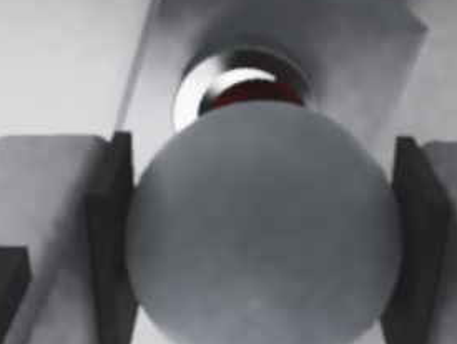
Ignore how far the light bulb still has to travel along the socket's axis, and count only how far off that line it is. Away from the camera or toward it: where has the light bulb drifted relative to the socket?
Toward it
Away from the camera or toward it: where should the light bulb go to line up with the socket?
Away from it
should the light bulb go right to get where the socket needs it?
no
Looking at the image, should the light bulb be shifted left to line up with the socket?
Yes
